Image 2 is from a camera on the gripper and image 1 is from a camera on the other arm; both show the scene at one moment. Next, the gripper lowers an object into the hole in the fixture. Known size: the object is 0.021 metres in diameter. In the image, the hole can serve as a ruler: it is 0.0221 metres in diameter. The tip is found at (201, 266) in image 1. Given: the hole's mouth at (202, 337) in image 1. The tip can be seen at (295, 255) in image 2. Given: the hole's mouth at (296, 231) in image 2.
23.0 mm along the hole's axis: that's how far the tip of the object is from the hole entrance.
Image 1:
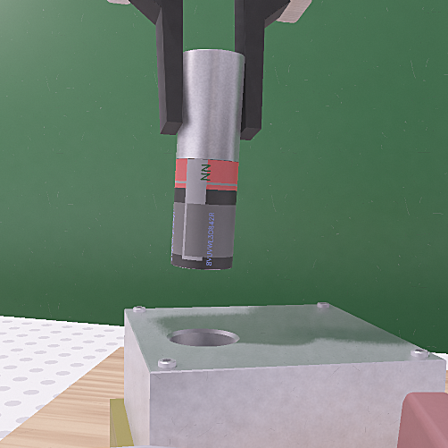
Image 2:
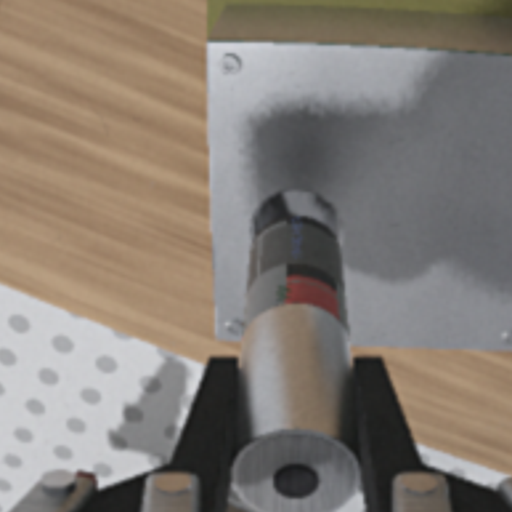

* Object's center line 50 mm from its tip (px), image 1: (209, 116)
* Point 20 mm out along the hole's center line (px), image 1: (203, 277)
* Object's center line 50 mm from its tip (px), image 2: (295, 397)
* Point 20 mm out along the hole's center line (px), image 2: (293, 272)
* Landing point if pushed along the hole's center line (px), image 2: (299, 209)
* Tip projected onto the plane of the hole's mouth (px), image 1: (200, 332)
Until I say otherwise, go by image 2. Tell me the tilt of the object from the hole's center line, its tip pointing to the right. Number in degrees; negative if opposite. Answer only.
-2
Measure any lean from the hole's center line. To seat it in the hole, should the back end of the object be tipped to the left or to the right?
left
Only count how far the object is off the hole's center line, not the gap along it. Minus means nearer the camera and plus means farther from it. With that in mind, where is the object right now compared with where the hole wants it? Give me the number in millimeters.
-6.4 mm
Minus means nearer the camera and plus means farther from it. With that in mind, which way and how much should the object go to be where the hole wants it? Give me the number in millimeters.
+6.4 mm
